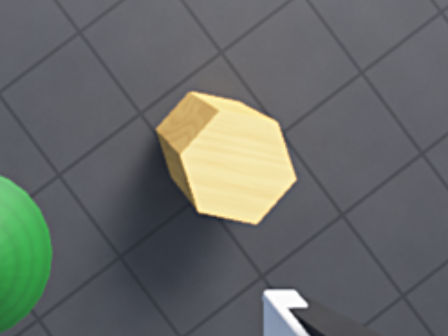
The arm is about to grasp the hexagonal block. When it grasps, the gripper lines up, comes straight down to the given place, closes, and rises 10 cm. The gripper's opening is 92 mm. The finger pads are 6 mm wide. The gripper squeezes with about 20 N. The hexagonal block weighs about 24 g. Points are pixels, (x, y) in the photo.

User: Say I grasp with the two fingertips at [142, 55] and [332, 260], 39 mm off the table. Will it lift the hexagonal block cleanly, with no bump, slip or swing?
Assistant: Yes.
